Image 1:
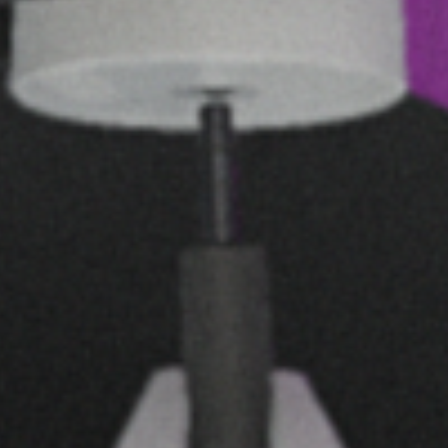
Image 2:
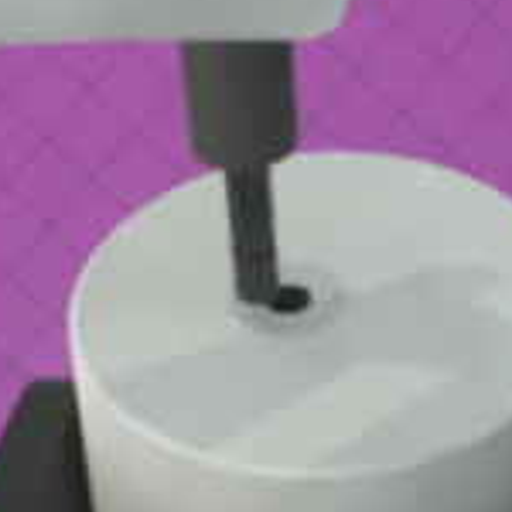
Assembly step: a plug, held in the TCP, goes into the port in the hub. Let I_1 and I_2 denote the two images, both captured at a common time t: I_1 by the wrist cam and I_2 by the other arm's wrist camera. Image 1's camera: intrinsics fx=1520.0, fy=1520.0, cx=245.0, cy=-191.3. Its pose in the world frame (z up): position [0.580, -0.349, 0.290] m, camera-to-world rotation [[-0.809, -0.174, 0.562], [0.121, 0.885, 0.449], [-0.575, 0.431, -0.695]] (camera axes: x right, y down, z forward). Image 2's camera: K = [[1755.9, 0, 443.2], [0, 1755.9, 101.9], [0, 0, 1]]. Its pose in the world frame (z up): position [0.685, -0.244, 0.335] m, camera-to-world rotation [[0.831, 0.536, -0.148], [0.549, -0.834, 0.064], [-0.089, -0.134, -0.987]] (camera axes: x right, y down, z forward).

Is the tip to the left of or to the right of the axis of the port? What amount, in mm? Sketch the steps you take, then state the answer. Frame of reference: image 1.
Tip at (215, 102), port at (216, 92)
Gap along the axis ≈ 1.5 mm
Pushed straight in, it lands at (215, 87)
Its miss has a component of 1.2 px left
Scale that way ≈ 10.01 px/mm
Offset = 1.2 / 10.01 = 0.1 mm
Answer: left, 0.1 mm

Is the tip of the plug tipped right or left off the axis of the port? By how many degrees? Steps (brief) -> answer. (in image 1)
Tip at (215, 102)
30 mm back along its center line: (231, 430)
If it were straight, that would be at (215, 430)
The difference has a component of 16.4 px right
At about 10.89 px/mm, that's 16.4 / 10.89 = 1.5 mm
Its back end leans asin(1.5 / 30) = 3° that way, so its tip points left
Answer: left, 3°

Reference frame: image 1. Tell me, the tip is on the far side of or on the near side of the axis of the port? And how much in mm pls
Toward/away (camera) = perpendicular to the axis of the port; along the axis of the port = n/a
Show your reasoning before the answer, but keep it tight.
Image 1: tip at (215, 102), port at (216, 92)
Image 2: tip at (258, 296), port at (288, 299)
Let g be the gap along the axis, d the offset away from image 1's camera, and s the offset to the right in image 1
s ≈ -0.1 mm
In image 1 it looks 1.0 mm out along the axis: 0.98 g + 0.18 d = 1.0
In image 2 it looks -2.3 mm across the axis (right is positive): 0.9 d - 0.45 s = -2.3
Solving: g = 1.5 mm, d = -2.6 mm
Answer: near side, 2.6 mm

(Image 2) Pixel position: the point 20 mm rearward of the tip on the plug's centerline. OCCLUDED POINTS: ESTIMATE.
(238, 70)

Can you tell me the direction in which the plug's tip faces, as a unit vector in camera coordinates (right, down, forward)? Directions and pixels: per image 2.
[0.02, 0.86, 0.50]

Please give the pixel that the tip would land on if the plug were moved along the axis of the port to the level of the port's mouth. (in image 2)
(259, 311)

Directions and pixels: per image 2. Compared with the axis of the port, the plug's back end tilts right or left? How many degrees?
left, 1°

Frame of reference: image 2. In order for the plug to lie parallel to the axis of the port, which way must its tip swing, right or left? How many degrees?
left, 1°

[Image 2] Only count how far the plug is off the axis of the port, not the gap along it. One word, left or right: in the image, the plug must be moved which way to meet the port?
right

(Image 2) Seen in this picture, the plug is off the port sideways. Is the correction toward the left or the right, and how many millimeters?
Toward the right, 2.3 mm
